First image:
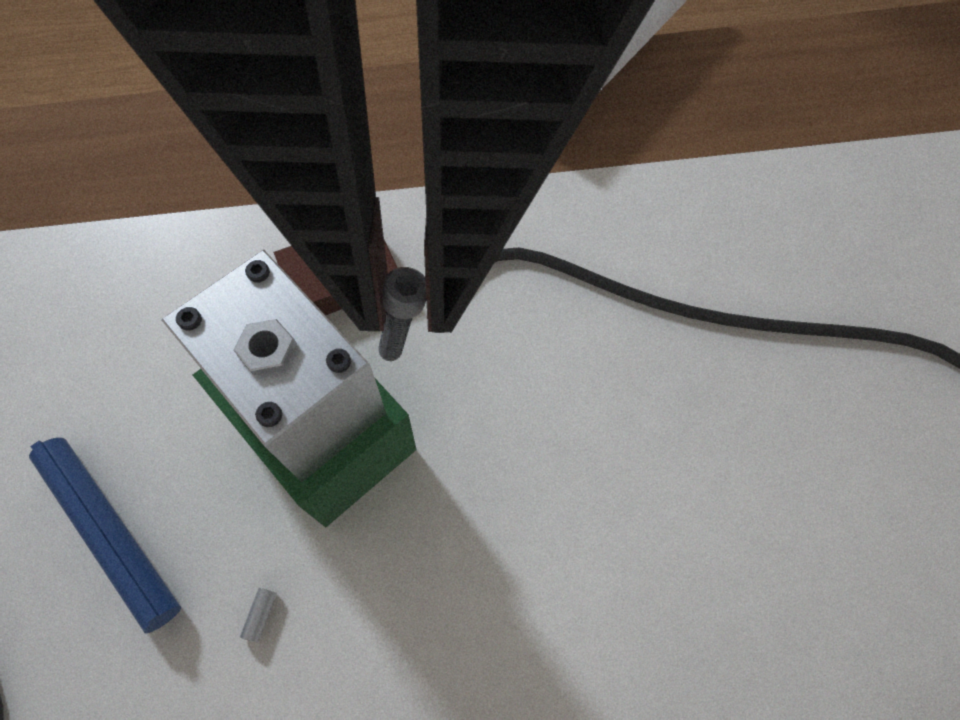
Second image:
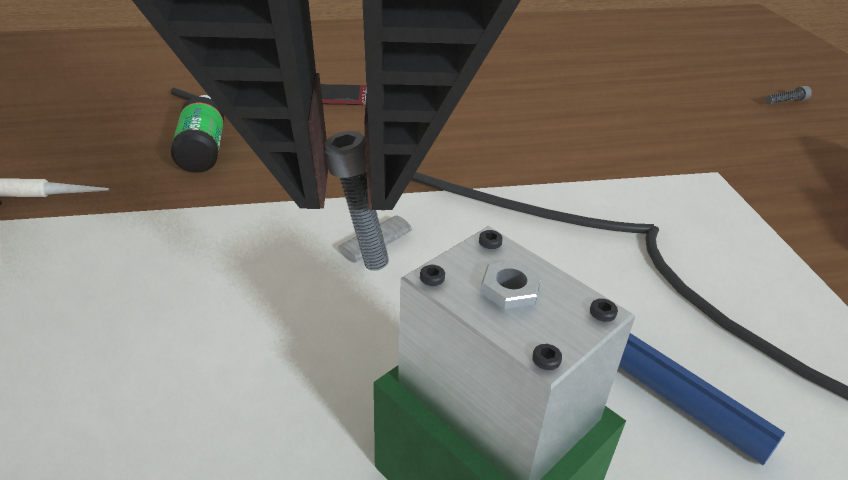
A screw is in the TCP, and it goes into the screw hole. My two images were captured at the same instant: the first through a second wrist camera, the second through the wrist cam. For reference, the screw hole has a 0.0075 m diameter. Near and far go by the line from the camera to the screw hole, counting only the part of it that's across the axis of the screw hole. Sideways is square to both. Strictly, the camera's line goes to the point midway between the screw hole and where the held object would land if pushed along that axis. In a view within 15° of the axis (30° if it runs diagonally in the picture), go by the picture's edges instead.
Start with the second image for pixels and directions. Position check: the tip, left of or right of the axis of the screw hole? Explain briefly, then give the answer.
Tip at (377, 263), screw hole at (511, 278)
Gap along the axis ≈ 2.2 mm
Pushed straight in, it lands at (377, 269)
Its miss has a component of 134.7 px left
Scale that way ≈ 4.2 px/mm
Offset = 134.7 / 4.2 = 32.1 mm
Answer: Left
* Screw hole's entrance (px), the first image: (263, 343)
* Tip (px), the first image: (390, 350)
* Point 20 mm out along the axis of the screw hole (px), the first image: (238, 306)
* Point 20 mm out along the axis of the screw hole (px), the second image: (522, 210)
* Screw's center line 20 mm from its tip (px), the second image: (358, 194)
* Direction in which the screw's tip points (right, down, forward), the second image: [0.16, 0.77, 0.62]
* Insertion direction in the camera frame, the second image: [-0.04, 0.78, 0.62]
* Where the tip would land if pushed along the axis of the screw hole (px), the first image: (390, 354)
